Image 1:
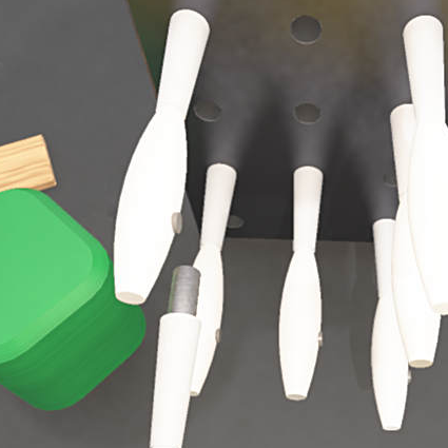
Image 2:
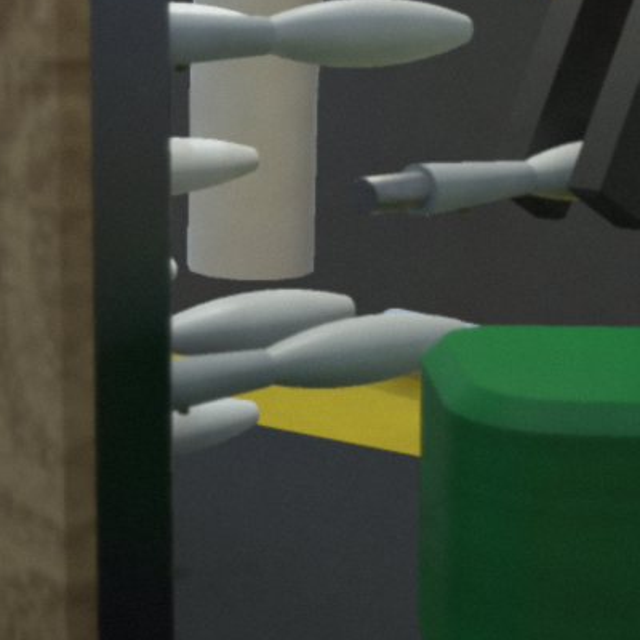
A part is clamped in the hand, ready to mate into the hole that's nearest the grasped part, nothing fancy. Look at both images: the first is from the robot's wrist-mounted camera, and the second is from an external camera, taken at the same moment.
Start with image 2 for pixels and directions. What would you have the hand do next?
Tilt the part's back end 2 degrees to the near side, pivoting on its tip. Shift the part 2 mm to the near side. Then push it straight in.
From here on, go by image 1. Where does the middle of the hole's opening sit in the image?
(208, 111)
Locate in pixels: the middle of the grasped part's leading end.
(187, 272)
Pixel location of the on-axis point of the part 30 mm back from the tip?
(170, 407)
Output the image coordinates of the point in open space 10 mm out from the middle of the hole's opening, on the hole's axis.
(203, 140)
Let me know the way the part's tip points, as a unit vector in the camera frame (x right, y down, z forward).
[0.00, -0.88, 0.48]
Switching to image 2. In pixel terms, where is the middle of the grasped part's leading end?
(363, 196)
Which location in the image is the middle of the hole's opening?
(118, 219)
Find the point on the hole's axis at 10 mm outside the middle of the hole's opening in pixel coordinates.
(176, 213)
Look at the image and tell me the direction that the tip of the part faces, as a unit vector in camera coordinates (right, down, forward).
[-0.84, 0.08, -0.54]
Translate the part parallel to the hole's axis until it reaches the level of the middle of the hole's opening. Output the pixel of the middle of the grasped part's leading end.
(112, 223)
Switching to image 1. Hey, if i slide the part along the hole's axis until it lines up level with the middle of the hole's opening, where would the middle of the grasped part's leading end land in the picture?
(214, 113)
